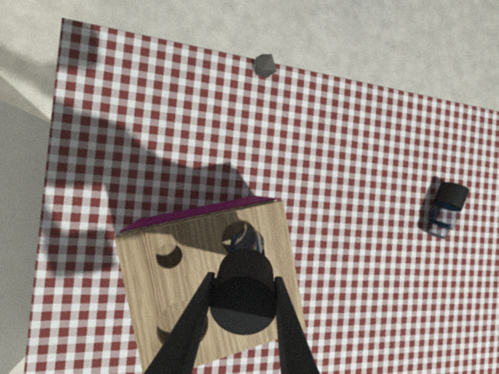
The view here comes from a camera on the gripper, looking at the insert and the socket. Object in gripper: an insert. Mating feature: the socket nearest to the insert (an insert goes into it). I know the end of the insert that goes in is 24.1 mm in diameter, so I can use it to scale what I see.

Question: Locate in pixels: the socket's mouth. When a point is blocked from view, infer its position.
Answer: [239, 239]

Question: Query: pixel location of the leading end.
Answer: [248, 242]

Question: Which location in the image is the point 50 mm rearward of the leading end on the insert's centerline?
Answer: [245, 279]

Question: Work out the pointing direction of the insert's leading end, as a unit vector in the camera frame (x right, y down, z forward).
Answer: [0.03, -0.22, 0.98]

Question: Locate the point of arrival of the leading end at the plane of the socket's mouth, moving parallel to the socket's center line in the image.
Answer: [246, 240]

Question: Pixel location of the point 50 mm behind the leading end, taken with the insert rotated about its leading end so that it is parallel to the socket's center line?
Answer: [268, 260]

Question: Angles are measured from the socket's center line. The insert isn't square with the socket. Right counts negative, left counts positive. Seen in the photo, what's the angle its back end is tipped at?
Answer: 15°

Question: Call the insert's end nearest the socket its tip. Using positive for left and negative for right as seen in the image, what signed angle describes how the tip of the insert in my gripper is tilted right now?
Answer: -15°

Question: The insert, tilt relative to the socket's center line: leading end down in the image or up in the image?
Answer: Up

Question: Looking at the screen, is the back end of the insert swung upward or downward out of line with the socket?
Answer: downward

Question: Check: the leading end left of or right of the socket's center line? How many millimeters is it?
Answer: Right, 5.6 mm

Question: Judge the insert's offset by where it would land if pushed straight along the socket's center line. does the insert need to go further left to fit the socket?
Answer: yes

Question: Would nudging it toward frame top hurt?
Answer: No
